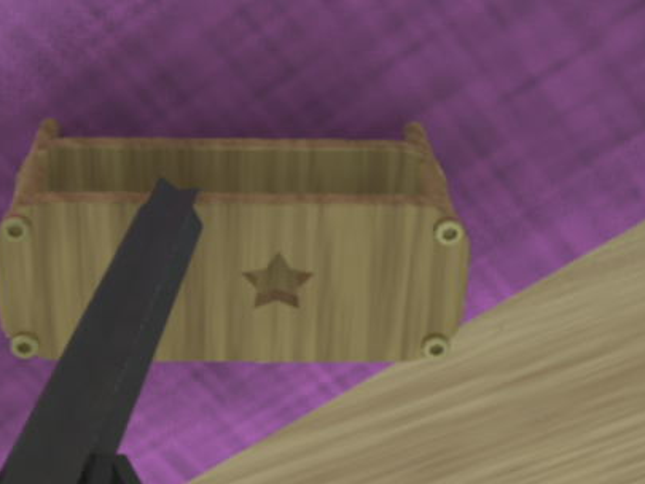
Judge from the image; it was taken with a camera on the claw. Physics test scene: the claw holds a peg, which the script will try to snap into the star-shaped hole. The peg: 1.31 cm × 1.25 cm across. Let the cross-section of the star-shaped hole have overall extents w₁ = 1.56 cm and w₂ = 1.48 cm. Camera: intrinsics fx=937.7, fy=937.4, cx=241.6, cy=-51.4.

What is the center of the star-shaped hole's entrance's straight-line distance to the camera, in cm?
20.8 cm

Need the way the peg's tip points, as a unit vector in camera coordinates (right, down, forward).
[0.16, -0.23, 0.96]

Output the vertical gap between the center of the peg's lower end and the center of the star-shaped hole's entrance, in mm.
5.1 mm

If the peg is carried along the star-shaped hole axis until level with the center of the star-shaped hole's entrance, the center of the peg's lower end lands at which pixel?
(176, 189)

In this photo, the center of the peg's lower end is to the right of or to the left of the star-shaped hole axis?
Left

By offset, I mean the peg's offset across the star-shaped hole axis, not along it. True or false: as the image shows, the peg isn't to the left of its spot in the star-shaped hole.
False

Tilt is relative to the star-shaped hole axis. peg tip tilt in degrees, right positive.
10

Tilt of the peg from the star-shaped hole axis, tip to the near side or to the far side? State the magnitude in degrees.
Far side, 6 degrees

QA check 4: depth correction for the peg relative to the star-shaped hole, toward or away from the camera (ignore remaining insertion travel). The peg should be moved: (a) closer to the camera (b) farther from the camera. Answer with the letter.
b

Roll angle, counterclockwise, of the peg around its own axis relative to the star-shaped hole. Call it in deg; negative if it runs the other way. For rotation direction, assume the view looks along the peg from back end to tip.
+24

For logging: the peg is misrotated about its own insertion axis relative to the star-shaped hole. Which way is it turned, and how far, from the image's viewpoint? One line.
counterclockwise 24 degrees
